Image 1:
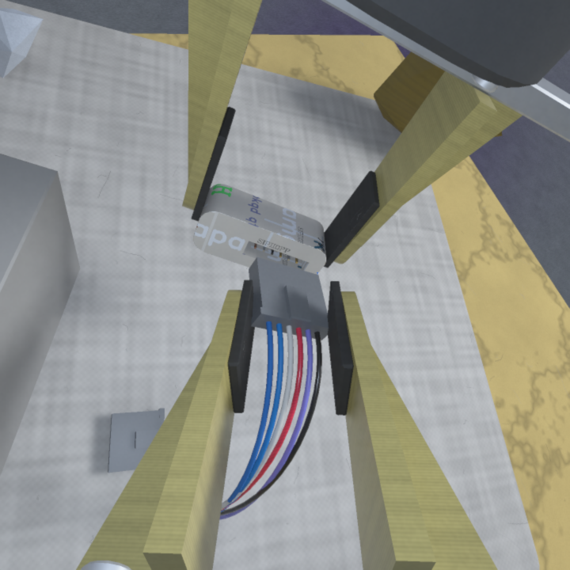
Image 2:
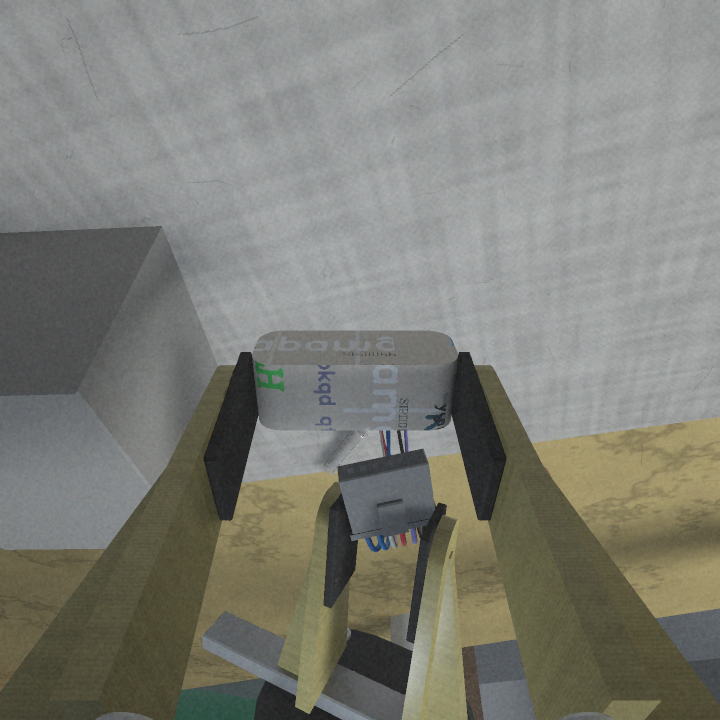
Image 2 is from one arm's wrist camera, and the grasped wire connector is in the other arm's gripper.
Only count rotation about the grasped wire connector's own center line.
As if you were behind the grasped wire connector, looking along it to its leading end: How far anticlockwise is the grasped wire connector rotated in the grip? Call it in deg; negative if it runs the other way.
-30.3
